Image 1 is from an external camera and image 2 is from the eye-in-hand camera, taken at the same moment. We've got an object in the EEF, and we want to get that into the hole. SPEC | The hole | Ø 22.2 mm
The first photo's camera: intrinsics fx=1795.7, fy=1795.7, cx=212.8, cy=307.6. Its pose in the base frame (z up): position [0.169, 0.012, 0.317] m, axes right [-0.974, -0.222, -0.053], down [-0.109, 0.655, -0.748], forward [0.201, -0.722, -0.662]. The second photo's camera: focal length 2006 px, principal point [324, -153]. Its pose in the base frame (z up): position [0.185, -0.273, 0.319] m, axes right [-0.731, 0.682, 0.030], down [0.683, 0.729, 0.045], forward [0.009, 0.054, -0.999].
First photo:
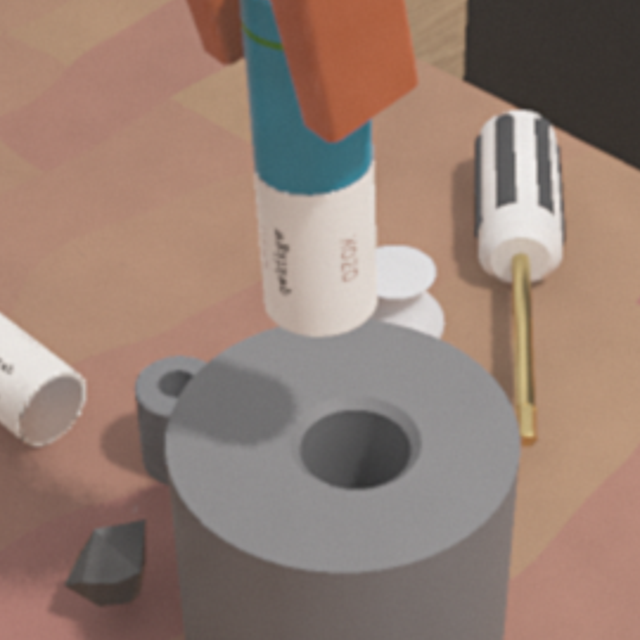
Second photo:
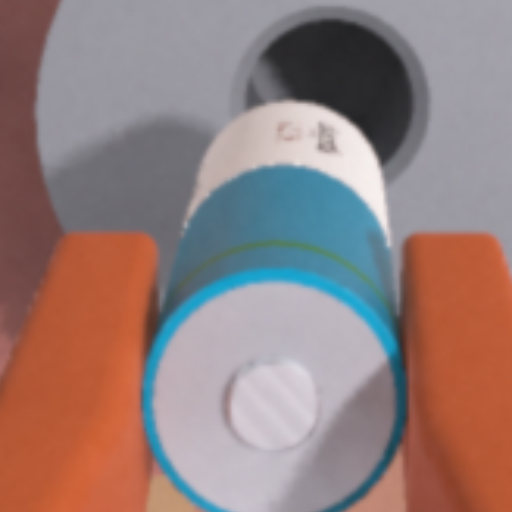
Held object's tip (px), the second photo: [289, 193]
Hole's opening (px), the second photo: [330, 105]
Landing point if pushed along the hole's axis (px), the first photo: [323, 433]
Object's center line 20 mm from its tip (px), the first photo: [316, 215]

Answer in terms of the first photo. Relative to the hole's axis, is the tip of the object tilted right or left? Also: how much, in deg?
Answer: 1.7° right
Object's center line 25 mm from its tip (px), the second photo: [285, 251]
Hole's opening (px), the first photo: [355, 441]
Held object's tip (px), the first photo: [320, 300]
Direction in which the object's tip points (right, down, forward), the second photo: [0.00, -0.06, 1.00]
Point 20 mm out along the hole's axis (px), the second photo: [335, 134]
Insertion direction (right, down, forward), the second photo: [-0.03, -0.05, 1.00]
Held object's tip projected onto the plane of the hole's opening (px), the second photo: [286, 133]

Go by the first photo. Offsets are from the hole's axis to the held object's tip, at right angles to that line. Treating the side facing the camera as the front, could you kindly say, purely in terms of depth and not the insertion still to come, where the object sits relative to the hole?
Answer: Behind it

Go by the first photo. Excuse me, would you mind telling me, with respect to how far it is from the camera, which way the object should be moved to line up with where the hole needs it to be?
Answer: Nearer the camera
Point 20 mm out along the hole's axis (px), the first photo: [355, 368]
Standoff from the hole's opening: 36 mm
